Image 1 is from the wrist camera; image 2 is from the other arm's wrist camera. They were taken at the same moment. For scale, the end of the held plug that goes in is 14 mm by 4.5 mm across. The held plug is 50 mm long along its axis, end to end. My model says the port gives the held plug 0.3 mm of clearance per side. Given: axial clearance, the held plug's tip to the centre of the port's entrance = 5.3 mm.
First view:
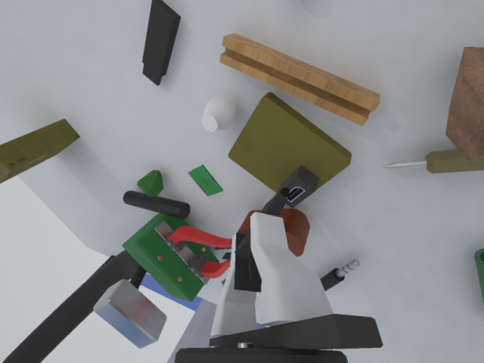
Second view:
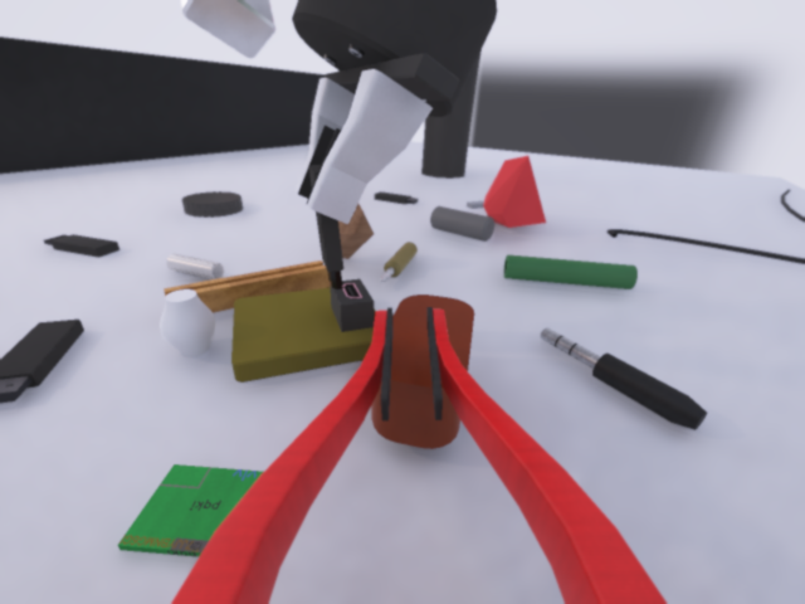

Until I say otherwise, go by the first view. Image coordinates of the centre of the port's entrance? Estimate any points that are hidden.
(293, 193)
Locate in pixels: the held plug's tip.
(281, 193)
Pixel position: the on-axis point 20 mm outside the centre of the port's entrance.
(285, 215)
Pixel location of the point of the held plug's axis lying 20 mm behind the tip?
(269, 213)
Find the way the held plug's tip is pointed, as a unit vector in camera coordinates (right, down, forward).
[0.48, -0.55, 0.68]
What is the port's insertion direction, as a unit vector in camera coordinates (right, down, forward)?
[0.42, -0.60, 0.68]
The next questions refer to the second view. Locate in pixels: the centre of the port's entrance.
(351, 290)
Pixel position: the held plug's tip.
(335, 283)
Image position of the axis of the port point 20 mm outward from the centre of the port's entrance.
(350, 250)
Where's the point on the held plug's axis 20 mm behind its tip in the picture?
(329, 241)
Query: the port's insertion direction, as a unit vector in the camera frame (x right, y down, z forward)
[-0.04, 0.88, 0.47]
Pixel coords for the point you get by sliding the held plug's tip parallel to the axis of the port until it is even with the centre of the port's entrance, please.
(335, 293)
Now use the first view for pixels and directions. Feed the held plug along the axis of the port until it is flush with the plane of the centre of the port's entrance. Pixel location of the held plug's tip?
(283, 188)
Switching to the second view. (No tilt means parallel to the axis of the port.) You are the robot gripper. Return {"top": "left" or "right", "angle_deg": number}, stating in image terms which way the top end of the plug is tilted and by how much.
{"top": "left", "angle_deg": 4}
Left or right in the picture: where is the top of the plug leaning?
Left
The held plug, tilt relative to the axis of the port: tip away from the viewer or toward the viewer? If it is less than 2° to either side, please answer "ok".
ok
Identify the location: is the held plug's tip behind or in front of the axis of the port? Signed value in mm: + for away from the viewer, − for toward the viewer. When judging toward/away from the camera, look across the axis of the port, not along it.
-2.7
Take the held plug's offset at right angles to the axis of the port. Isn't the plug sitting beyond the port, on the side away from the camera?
No
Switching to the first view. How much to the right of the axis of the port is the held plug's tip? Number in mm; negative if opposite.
-7.5
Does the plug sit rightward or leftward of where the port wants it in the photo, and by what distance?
Leftward, 7.5 mm
